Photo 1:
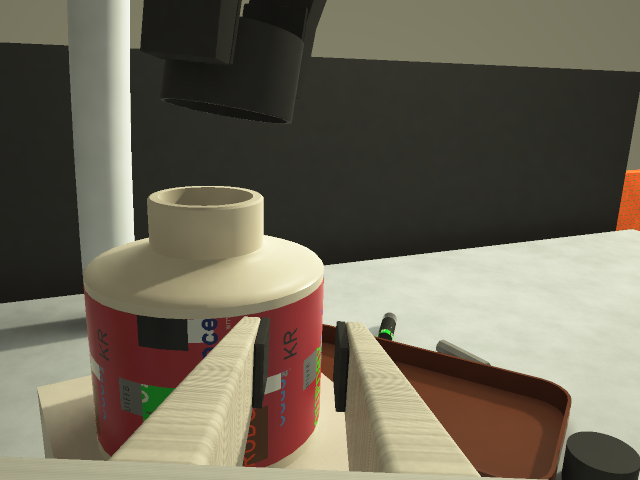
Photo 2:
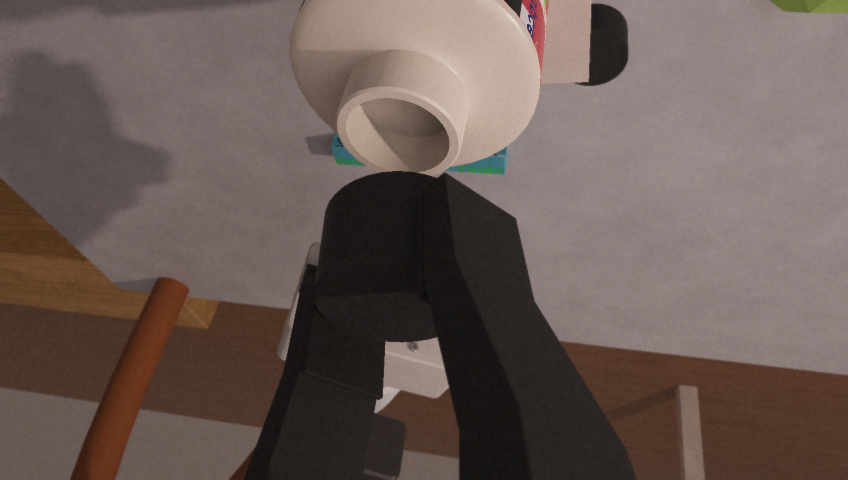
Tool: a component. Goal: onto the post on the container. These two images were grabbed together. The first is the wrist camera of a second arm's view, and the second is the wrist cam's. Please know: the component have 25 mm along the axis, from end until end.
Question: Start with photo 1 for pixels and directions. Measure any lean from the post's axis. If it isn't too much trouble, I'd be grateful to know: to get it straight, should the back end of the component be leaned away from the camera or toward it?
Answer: Toward
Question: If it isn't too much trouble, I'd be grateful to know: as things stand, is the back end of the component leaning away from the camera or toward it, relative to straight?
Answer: Away
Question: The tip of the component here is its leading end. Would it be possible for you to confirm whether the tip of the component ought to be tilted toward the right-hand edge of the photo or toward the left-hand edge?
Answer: It ought to be tilted toward the right-hand edge.
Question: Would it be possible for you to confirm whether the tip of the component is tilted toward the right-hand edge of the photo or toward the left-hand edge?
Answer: It is tilted toward the left-hand edge.
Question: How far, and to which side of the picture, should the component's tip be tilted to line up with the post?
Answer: 9° to the right
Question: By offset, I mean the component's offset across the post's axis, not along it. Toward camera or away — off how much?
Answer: 3.1 mm toward the camera.
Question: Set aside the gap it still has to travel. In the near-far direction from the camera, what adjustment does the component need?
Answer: Move it farther from the camera.
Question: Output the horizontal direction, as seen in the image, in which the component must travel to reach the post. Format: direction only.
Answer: left
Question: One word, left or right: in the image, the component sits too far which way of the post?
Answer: right
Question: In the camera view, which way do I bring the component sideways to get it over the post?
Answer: To the left
